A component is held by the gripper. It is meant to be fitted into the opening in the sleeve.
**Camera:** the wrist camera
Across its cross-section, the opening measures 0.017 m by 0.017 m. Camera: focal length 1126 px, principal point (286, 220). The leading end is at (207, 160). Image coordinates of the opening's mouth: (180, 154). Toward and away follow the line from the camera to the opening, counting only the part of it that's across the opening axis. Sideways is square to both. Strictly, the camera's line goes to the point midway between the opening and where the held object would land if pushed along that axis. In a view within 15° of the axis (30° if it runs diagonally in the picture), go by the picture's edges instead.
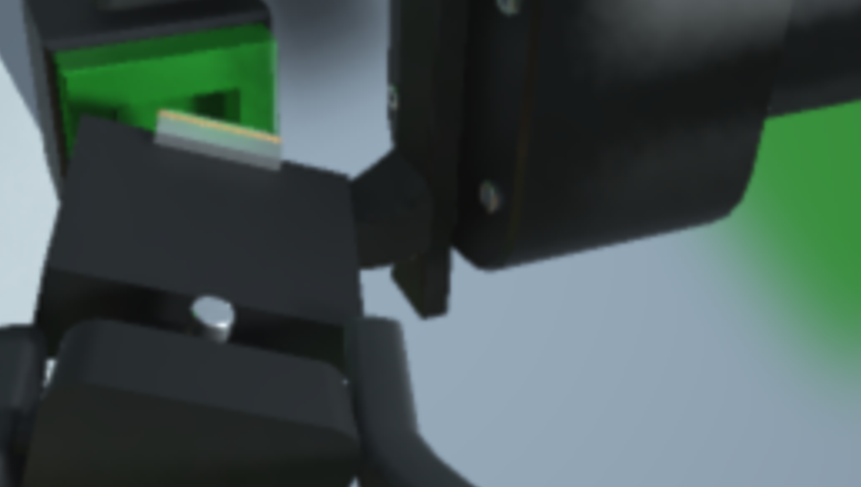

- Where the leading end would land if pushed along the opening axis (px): (194, 136)

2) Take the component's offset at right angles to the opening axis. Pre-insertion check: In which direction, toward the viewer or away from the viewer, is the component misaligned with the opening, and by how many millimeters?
Toward the viewer, 1 mm

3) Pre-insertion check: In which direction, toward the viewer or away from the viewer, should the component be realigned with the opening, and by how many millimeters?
Away from the viewer, 1 mm
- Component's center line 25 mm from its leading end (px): (200, 271)

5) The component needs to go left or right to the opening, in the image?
Left

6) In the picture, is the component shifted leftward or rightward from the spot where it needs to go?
It's shifted rightward.

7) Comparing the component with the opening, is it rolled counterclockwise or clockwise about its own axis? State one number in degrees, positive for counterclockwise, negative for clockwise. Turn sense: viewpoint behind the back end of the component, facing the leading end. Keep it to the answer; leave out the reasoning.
-16
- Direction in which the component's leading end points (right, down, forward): [-0.02, -0.57, 0.82]
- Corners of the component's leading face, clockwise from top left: (172, 110), (264, 131), (241, 207), (152, 187)
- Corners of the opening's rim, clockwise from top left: (116, 110), (235, 91), (240, 194), (128, 215)

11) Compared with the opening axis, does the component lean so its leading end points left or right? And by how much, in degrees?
17° right

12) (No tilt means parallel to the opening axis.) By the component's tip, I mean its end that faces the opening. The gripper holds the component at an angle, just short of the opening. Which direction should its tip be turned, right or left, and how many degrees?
Left, 17 degrees

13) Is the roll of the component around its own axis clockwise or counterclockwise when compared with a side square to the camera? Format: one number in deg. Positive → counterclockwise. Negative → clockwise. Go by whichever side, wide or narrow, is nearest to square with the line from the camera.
-10

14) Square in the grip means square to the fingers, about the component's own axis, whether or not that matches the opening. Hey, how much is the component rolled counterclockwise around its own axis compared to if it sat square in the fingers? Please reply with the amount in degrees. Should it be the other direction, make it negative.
-16
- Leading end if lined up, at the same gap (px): (193, 178)
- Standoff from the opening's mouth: 7 mm
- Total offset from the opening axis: 3 mm
